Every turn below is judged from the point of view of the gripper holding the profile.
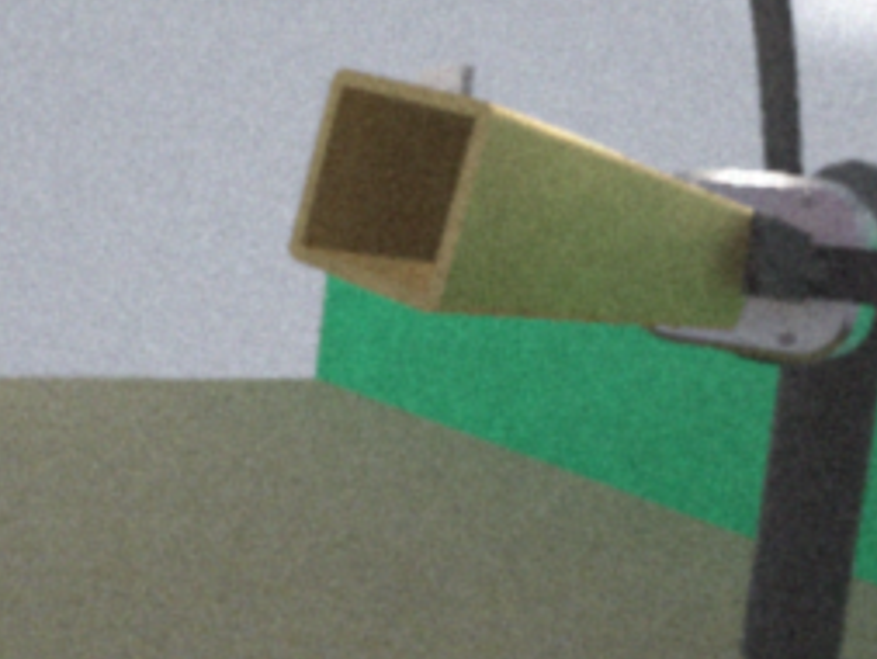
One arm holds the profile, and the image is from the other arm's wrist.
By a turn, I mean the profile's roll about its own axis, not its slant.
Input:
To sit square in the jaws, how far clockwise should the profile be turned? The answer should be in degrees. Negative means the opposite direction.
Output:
10
